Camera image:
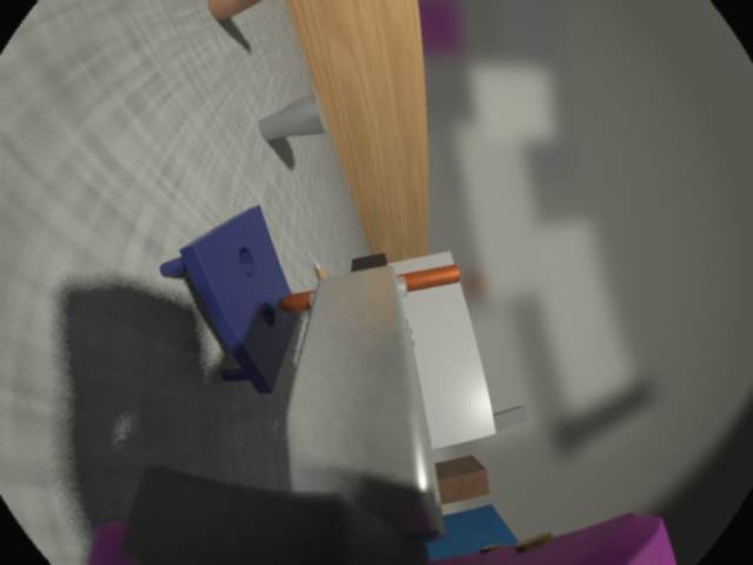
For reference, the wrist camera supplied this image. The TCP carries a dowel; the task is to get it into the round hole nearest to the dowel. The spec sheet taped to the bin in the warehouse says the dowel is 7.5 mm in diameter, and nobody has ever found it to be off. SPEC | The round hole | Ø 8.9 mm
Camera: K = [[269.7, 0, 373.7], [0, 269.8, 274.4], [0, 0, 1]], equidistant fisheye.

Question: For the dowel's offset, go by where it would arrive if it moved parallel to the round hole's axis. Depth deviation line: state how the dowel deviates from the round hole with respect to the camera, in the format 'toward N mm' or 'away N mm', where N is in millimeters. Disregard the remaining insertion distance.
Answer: away 7.4 mm
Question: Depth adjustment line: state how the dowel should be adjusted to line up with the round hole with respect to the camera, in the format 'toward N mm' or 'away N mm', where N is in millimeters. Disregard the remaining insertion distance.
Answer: toward 7.4 mm
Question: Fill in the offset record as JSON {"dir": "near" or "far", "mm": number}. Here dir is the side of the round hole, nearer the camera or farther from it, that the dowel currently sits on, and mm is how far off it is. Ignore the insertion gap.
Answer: {"dir": "far", "mm": 7.4}
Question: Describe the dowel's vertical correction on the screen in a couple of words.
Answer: Move it down
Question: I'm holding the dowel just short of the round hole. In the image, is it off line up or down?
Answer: up
